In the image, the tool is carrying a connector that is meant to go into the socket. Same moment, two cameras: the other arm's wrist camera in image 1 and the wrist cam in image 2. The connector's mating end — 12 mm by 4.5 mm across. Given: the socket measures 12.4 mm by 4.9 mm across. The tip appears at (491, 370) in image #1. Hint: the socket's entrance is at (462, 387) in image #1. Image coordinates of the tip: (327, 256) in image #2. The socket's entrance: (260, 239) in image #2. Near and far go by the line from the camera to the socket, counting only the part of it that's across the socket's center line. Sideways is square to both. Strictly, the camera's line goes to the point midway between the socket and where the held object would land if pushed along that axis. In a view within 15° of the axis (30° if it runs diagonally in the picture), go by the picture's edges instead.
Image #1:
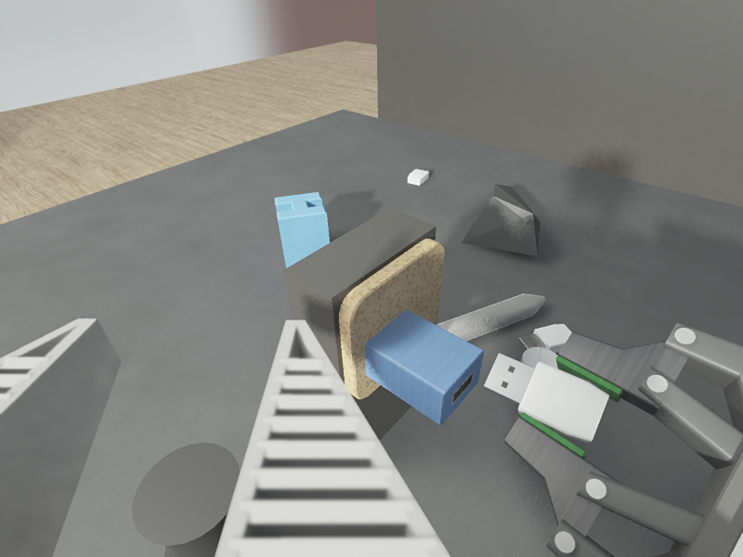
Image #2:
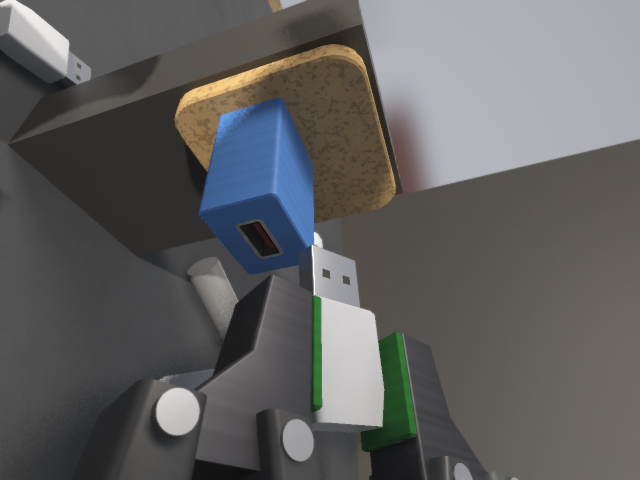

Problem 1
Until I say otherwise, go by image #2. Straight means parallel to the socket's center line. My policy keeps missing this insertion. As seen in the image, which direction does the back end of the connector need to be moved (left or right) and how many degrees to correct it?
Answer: Left, 2 degrees

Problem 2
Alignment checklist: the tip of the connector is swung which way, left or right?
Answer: left

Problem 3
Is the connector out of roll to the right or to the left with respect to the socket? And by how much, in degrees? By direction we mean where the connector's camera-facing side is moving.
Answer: 33 deg left

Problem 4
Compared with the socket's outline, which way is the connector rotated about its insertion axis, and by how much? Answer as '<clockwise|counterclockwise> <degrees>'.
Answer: counterclockwise 33

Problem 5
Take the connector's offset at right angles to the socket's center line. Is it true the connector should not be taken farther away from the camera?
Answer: No

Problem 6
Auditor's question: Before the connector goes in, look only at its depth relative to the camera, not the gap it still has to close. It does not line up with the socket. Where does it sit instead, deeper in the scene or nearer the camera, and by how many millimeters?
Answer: Nearer the camera, 6 mm

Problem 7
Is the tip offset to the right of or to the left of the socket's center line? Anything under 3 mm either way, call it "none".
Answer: right

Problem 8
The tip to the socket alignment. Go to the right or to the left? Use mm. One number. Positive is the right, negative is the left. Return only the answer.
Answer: -15

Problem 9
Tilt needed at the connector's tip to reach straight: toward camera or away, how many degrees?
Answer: Away, 6°

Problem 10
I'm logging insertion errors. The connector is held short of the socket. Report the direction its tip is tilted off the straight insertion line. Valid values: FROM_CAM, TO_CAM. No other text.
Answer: TO_CAM
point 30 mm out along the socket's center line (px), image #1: (544, 436)
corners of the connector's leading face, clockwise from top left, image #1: (498, 352), (499, 355), (484, 388), (483, 386)
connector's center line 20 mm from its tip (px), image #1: (554, 399)
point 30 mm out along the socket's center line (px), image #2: (249, 366)
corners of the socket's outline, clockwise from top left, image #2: (238, 225), (258, 221), (280, 252), (261, 256)
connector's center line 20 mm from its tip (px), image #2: (334, 352)
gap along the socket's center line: 9 mm
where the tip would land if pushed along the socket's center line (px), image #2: (326, 224)
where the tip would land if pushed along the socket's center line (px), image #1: (467, 357)

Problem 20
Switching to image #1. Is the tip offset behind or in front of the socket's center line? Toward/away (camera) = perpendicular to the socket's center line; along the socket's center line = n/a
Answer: in front
